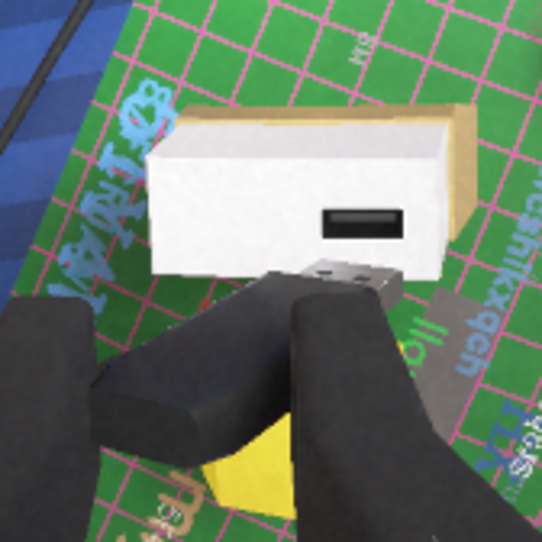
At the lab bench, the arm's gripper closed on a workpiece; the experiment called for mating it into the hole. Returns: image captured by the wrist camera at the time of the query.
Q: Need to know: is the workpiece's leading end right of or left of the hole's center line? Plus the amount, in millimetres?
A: Right, 3 mm
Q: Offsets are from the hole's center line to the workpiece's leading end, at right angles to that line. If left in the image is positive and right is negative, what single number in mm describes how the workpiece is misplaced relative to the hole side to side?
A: -3 mm
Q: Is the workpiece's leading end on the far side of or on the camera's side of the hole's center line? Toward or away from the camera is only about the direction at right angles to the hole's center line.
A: Camera's side
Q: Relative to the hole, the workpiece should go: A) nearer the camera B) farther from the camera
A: B
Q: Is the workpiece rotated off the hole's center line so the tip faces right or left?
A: Right
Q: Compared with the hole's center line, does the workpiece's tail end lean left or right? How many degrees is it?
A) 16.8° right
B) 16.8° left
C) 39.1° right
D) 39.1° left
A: B
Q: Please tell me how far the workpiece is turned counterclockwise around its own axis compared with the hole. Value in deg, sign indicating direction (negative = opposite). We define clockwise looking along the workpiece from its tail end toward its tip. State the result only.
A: -1.6
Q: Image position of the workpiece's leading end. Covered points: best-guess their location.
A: (361, 278)
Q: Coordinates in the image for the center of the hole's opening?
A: (361, 223)
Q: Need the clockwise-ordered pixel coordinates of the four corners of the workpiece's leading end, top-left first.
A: (320, 257), (403, 269), (403, 300), (320, 288)
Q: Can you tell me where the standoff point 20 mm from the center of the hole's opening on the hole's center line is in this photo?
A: (342, 271)
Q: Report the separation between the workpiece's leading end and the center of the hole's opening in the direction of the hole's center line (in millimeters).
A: 23 mm
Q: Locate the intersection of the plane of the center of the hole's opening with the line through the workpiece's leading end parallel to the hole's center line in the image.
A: (381, 223)
